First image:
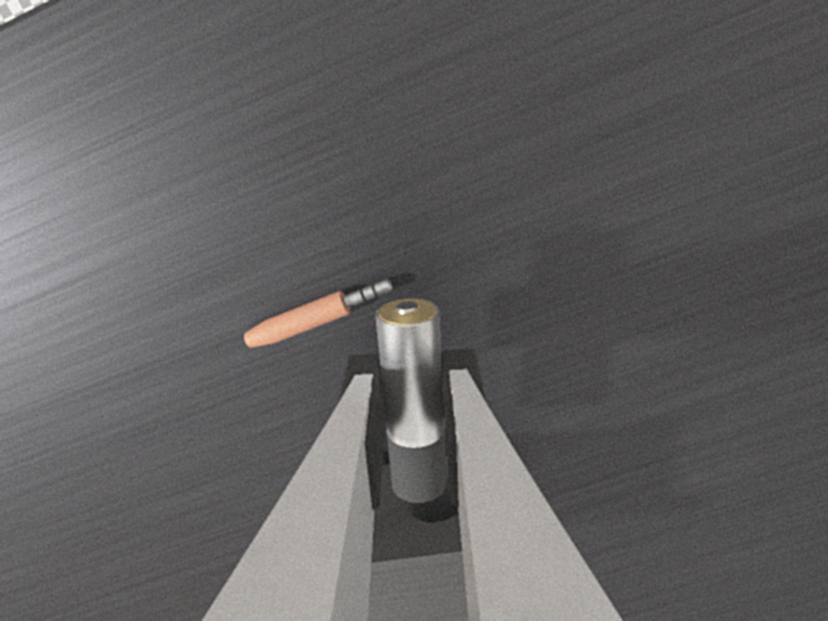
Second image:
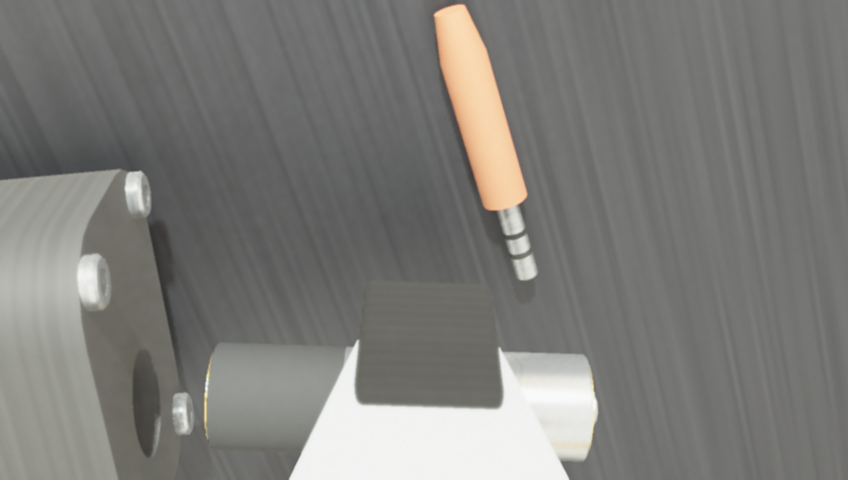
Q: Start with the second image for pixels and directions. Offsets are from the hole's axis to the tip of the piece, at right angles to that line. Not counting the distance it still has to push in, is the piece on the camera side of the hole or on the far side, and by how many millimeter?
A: On the camera side, 5 mm.

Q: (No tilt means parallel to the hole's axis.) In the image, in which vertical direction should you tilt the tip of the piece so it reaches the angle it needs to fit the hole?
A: Down
